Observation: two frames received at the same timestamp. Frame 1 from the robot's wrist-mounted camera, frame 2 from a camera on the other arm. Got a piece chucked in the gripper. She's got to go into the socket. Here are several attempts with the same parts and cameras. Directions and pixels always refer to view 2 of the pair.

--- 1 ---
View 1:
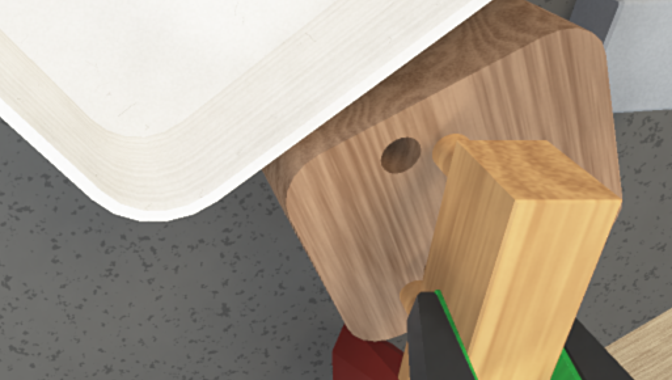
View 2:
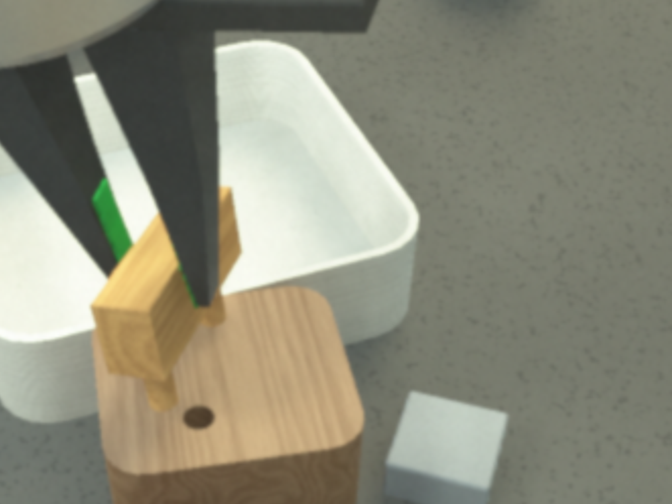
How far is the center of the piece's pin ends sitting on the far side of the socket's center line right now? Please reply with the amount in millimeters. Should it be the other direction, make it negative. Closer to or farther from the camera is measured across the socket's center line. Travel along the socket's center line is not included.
0

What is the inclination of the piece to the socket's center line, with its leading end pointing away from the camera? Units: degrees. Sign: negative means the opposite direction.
-7

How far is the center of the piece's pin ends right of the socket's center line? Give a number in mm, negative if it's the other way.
0

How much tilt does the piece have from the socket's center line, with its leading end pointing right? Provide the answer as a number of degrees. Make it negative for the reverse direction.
6

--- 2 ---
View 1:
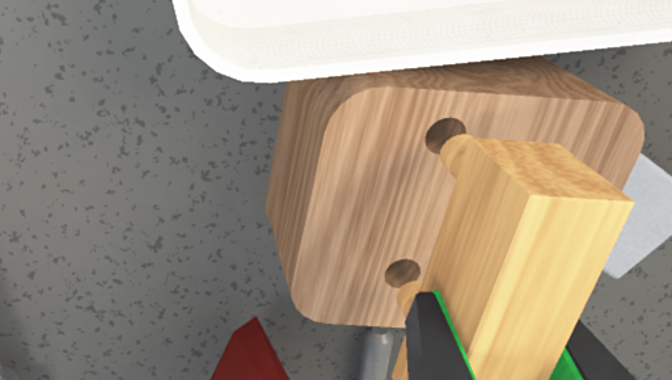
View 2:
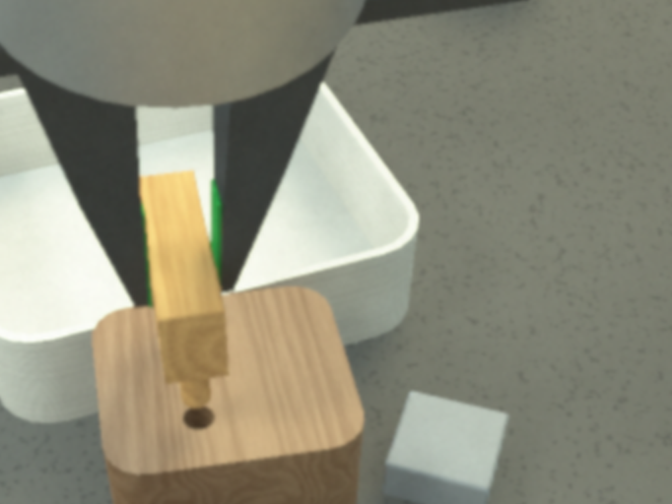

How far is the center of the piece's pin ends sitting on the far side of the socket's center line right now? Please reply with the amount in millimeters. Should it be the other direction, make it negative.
0

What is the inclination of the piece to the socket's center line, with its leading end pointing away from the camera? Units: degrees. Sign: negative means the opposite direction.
0

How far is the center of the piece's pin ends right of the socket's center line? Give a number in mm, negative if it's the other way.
0

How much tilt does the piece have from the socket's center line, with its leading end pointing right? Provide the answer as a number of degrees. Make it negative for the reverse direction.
0

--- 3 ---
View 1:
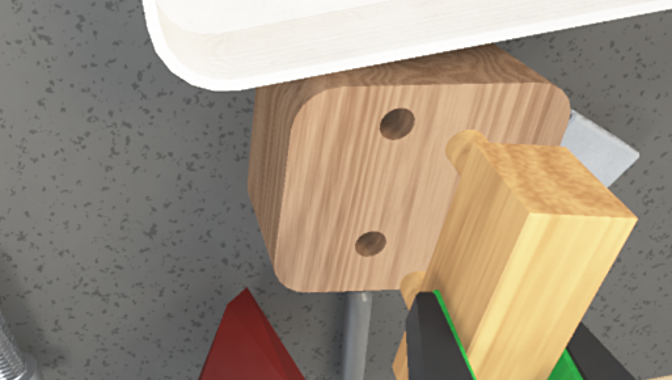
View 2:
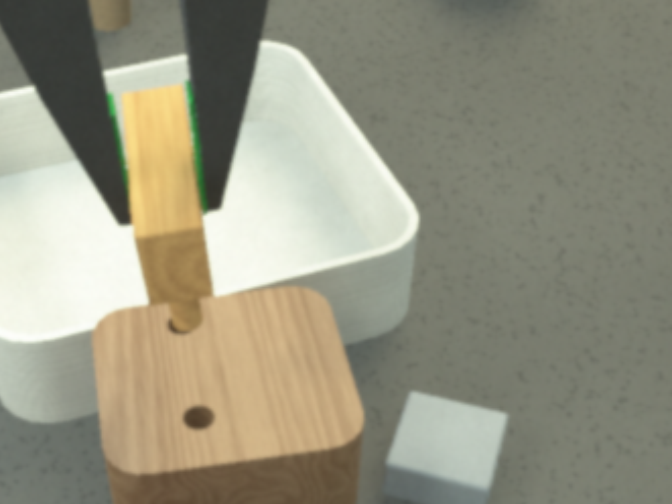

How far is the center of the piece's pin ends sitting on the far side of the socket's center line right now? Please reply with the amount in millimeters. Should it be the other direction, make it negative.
8

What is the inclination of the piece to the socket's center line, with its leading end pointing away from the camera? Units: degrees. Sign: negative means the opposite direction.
2

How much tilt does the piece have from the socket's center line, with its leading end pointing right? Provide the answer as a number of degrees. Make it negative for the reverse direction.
5

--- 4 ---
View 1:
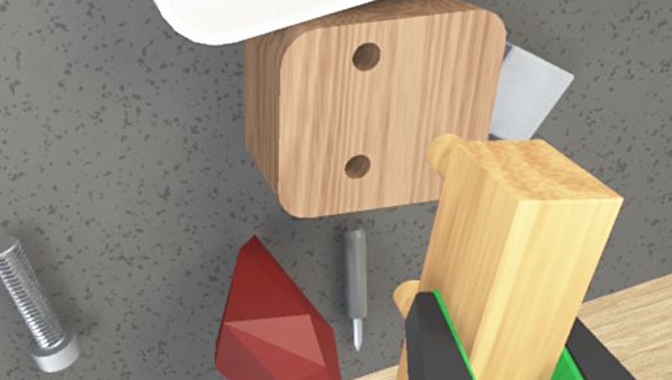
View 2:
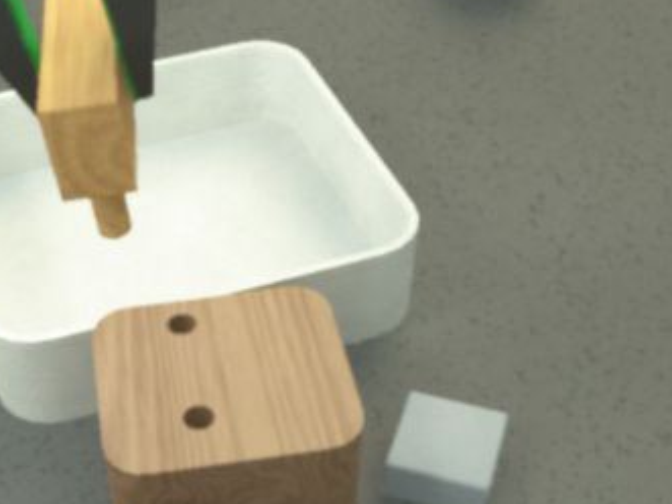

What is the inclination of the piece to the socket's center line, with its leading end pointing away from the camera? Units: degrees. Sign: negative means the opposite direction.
0

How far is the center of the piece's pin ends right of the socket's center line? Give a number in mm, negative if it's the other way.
-13

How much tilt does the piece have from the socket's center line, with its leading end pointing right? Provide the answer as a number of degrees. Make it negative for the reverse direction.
5
